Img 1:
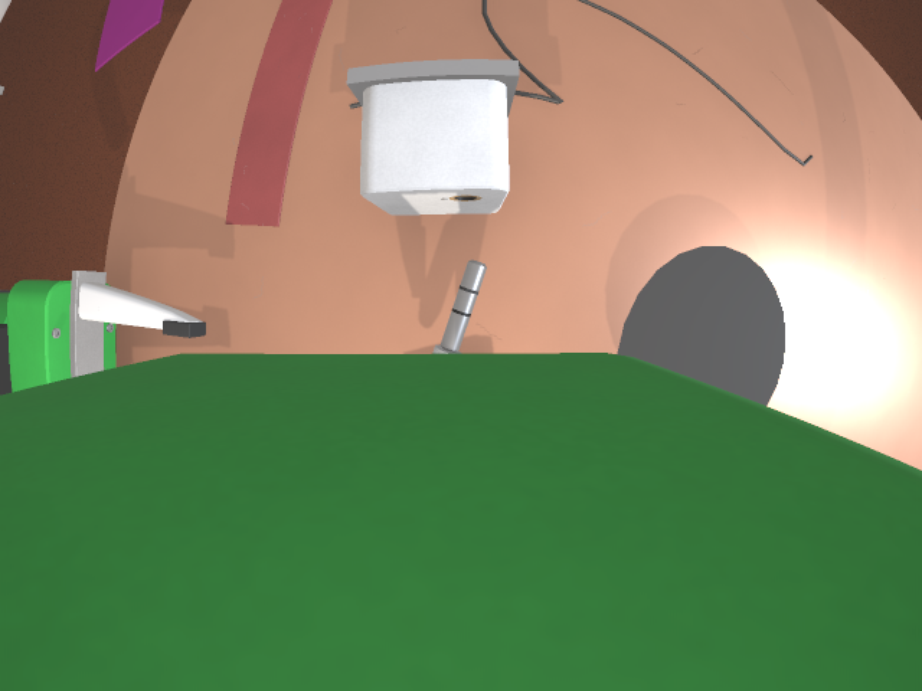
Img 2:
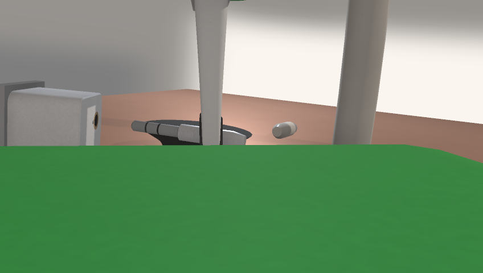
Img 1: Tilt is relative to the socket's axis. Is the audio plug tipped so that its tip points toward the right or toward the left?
Its tip points toward the right.

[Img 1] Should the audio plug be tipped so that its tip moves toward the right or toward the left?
Its tip should move toward the left.

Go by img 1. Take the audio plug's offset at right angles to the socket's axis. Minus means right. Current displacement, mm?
-3.9 mm

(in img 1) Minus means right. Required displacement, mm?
3.9 mm

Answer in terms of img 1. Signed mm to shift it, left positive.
3.9 mm

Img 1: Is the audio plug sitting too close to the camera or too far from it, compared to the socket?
Too far

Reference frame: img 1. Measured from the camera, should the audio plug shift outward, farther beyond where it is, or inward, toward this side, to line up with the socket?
Inward
